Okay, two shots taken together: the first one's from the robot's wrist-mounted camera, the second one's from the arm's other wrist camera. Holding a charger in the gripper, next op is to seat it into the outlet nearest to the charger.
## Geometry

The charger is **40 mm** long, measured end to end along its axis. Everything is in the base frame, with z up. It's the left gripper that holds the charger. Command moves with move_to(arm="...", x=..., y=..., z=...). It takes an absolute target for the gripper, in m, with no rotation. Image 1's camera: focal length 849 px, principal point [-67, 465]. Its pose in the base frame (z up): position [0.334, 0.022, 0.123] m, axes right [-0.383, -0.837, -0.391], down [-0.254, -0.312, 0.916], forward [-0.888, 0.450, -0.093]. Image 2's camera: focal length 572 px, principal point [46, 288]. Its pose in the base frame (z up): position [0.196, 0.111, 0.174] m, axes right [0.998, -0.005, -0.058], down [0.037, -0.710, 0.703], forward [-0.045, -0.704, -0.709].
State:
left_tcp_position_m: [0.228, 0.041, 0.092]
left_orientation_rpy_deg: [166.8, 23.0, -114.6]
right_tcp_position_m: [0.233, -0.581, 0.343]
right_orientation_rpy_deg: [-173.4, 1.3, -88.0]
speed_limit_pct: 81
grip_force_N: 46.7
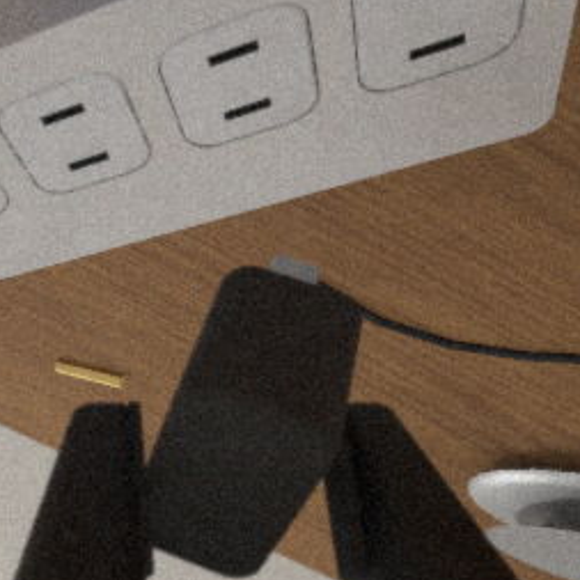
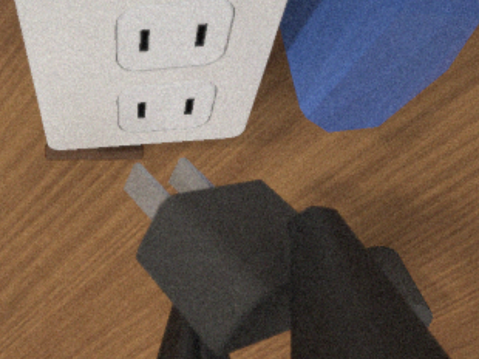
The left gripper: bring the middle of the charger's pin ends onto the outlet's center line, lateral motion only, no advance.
move_to(arm="left", x=0.234, y=0.042, z=0.092)
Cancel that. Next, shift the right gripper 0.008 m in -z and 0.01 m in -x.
move_to(arm="right", x=0.223, y=-0.581, z=0.335)
